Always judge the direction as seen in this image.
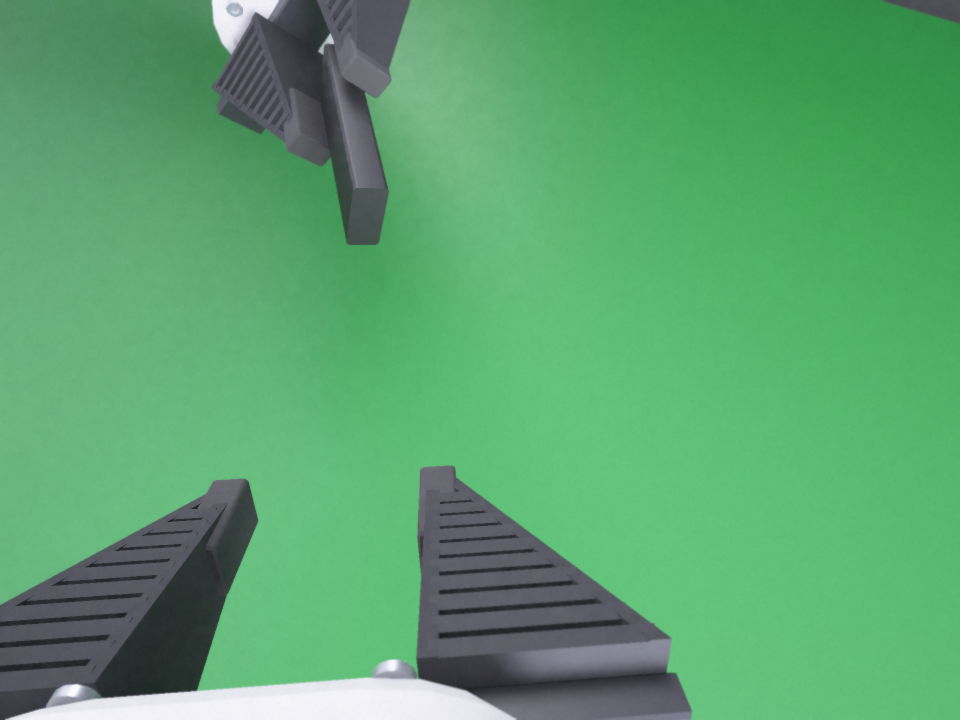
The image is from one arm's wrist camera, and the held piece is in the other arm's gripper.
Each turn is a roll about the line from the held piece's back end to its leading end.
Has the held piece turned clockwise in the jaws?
No
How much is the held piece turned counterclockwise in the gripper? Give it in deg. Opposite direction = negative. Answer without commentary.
29
